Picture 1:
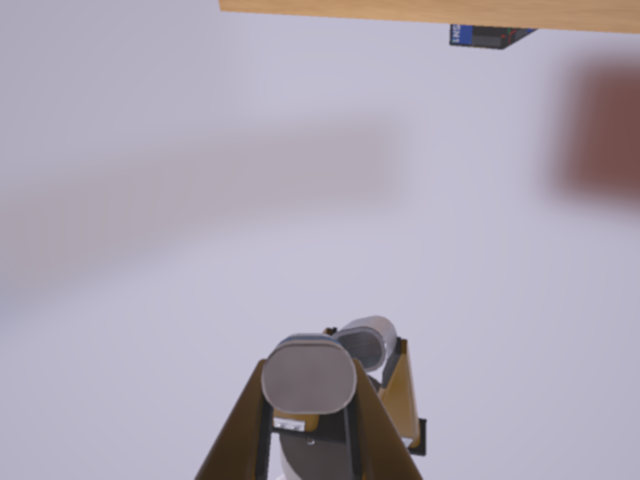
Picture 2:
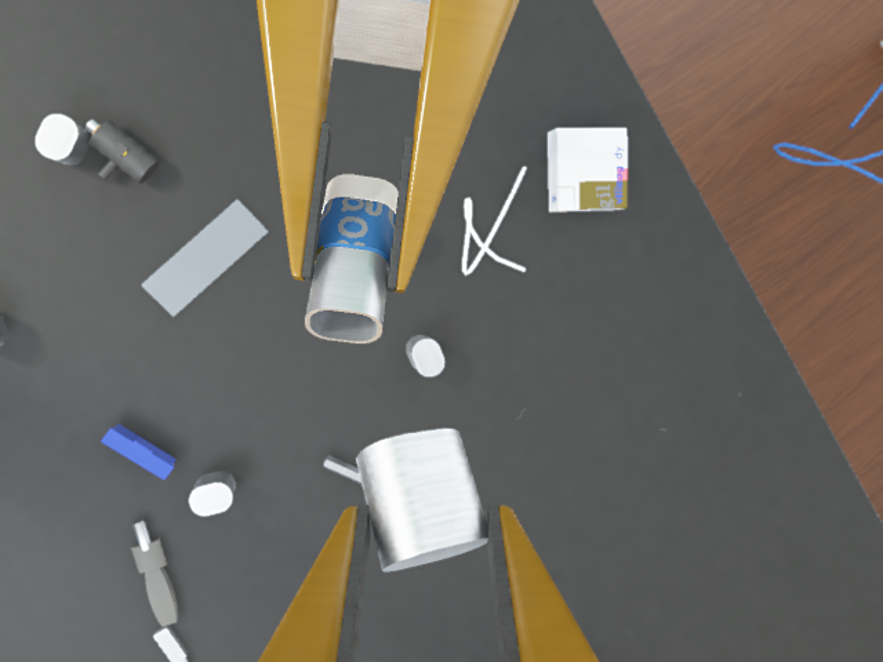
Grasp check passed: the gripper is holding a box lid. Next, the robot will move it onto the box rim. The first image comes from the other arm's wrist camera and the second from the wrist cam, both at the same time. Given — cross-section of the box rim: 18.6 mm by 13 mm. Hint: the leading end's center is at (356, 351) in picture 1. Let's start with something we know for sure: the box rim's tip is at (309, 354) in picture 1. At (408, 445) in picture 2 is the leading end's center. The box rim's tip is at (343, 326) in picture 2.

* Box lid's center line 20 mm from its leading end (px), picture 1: (368, 339)
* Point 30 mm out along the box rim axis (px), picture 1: (309, 345)
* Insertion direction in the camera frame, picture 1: [0.02, -0.12, -0.99]
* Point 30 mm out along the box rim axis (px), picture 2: (327, 437)
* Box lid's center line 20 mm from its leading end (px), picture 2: (433, 538)
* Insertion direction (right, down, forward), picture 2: [0.03, -0.81, 0.59]
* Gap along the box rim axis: 31.0 mm
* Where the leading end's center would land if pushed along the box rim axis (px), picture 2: (416, 329)
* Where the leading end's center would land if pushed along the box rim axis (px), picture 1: (365, 362)
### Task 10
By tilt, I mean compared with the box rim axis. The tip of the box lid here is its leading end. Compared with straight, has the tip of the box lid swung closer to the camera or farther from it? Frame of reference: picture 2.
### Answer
closer
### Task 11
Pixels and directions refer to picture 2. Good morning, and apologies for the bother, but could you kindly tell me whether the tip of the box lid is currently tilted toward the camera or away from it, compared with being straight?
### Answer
Toward
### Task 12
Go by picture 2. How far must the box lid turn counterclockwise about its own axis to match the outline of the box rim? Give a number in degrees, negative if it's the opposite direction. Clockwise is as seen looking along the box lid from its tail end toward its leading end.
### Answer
+13
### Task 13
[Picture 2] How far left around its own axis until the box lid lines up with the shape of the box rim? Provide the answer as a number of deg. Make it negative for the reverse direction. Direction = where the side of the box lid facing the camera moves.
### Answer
+13
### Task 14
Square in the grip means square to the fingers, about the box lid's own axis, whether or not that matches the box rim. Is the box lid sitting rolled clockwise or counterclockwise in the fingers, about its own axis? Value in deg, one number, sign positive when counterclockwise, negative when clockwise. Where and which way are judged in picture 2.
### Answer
-23
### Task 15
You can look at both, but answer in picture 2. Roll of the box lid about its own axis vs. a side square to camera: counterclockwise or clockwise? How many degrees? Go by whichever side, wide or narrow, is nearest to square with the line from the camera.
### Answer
Clockwise, 25°
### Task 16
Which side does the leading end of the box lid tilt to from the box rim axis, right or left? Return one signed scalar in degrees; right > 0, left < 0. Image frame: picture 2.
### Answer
-19
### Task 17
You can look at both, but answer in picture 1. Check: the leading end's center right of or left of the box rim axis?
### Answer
Right
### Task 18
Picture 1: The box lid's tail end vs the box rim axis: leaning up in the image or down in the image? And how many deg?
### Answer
Up, 8°
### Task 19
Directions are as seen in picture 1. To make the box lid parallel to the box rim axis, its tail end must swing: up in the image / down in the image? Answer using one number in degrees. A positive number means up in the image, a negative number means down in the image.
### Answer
-8
